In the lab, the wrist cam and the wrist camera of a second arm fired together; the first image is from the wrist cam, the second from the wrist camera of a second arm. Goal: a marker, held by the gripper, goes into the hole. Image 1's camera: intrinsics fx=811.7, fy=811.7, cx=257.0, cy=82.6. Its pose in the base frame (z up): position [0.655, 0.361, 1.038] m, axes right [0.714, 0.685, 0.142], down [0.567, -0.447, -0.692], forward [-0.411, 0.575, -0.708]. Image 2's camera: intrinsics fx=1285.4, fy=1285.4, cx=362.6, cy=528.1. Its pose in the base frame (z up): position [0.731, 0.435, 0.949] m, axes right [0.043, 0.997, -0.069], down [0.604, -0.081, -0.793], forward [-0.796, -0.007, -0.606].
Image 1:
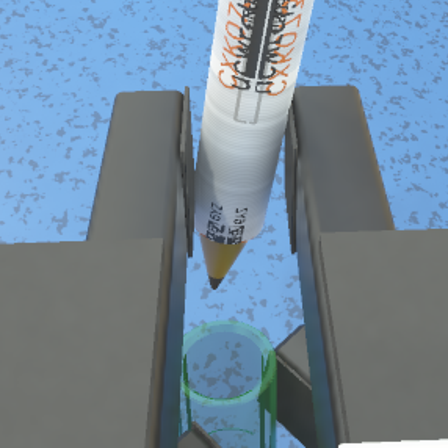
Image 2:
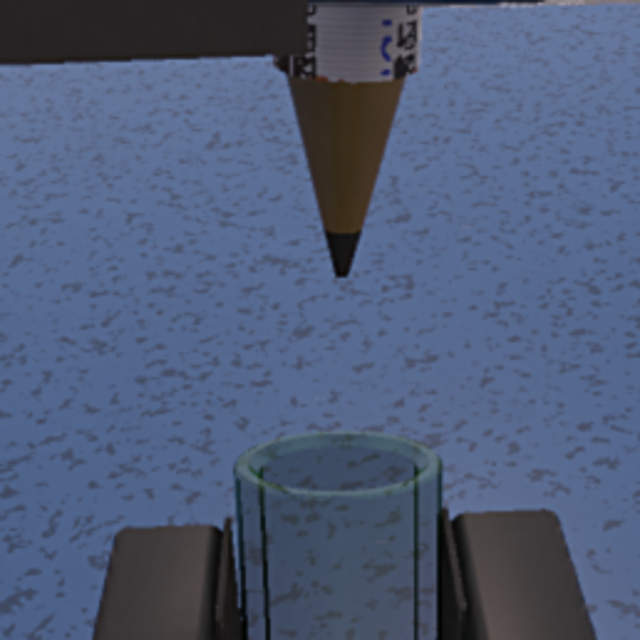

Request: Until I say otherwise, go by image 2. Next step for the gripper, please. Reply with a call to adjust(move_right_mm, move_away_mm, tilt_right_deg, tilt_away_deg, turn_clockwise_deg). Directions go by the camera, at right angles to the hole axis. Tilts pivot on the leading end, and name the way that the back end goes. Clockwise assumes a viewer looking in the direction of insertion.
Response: adjust(-0.8, -2.5, -2, 11, 0)
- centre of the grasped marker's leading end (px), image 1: (214, 286)
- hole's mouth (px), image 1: (223, 360)
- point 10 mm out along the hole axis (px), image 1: (221, 329)
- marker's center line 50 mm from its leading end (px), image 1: (247, 105)
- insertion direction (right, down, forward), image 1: [0.01, 0.85, 0.53]
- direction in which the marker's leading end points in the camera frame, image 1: [-0.15, 0.78, 0.61]
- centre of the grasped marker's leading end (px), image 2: (341, 275)
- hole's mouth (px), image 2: (338, 460)
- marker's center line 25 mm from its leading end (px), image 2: (346, 34)
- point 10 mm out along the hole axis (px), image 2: (336, 374)
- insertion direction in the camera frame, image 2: [0.01, 0.93, 0.37]
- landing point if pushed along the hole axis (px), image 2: (345, 453)
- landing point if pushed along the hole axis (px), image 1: (217, 351)
